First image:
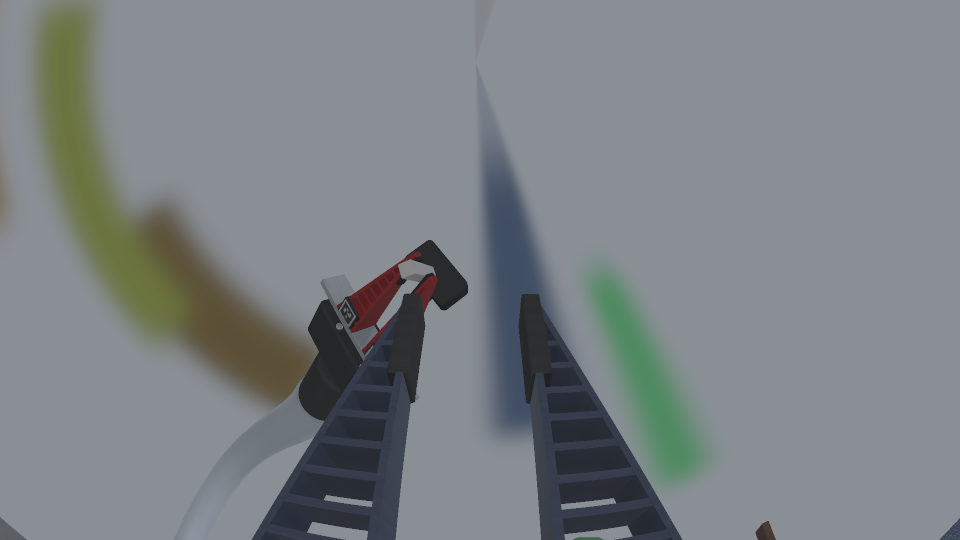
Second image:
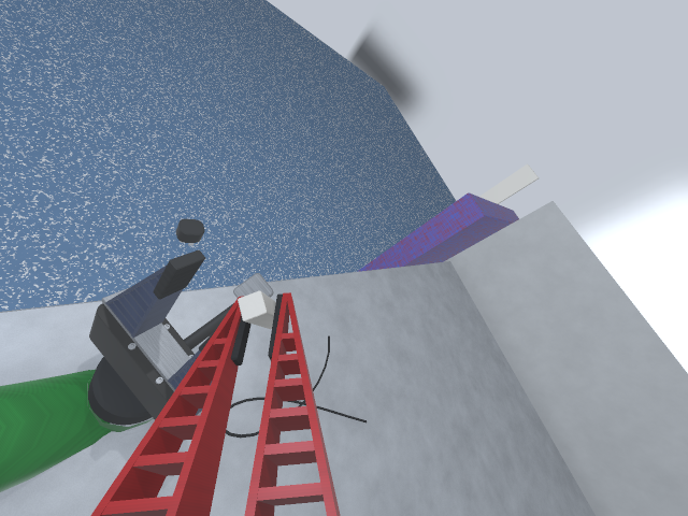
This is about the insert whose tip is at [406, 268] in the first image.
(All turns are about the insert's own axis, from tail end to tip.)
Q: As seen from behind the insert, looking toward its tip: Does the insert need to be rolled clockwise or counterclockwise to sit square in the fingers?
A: clockwise
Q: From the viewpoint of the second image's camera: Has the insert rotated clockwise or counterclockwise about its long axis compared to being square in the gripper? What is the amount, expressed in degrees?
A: 17.0 deg counterclockwise
